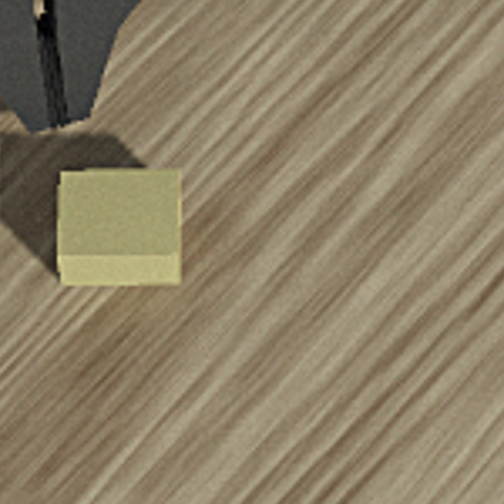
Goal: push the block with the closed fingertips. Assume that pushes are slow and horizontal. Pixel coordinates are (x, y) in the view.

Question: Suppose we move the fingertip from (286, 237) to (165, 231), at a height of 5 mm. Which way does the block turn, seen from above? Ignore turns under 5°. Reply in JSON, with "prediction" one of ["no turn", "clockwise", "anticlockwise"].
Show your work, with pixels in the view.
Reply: In the view, it goes mostly left.
The center of mass is at (120, 227).
The push's line passes through the center of mass.
Pushing left, through the center of mass, slides it with almost no turn.
Answer: {"prediction": "no turn"}
